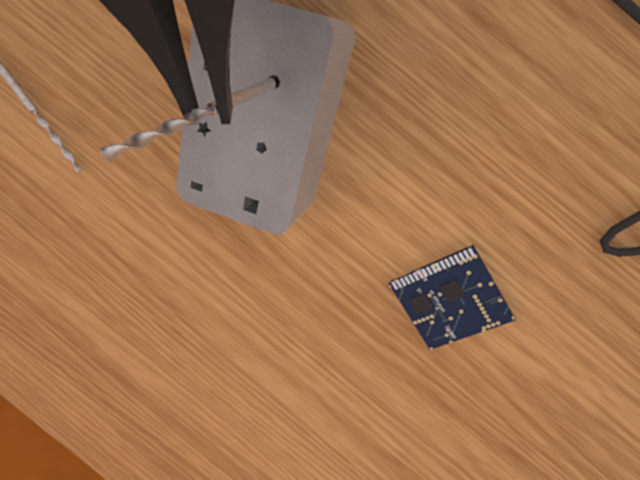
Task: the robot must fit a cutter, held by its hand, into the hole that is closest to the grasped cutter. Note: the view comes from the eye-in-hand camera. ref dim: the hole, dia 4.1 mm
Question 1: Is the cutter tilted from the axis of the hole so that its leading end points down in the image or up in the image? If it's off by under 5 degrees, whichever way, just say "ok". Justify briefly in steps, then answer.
Leading end at (271, 83)
50 mm back along its center line: (142, 139)
If it were straight, that would be at (182, 97)
The difference has a component of 36.6 px down in the image
At about 4.74 px/mm, that's 36.6 / 4.74 = 7.7 mm
Its tail end leans asin(7.7 / 50) = 9° that way, so its leading end points up in the image
=> up

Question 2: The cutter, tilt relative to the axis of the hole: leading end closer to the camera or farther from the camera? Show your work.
If it were straight, the cutter would be seen about 22° from end-on
It's seen about 41° from end-on
Its tail end leans 41 - 22 = 19° farther from the camera, so its leading end points closer to the camera
=> closer

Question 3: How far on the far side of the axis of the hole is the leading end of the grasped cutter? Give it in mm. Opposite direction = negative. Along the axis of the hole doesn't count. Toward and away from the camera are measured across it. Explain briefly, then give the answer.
Leading end at (271, 83), hole at (273, 82)
Gap along the axis ≈ 2.5 mm
Pushed straight in, it lands at (274, 82)
Its miss has a component of 1.2 px closer to the camera
Scale that way ≈ 2.94 px/mm
Offset = 1.2 / 2.94 = 0.4 mm
=> -0.4

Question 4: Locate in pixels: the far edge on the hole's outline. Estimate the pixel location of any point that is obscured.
(267, 82)

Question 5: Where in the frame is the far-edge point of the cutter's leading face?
(267, 83)

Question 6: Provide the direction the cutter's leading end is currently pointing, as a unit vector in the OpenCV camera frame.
[0.54, -0.51, 0.67]

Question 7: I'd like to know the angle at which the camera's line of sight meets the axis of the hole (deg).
22 degrees

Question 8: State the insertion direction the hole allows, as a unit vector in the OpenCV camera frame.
[0.28, -0.38, 0.88]
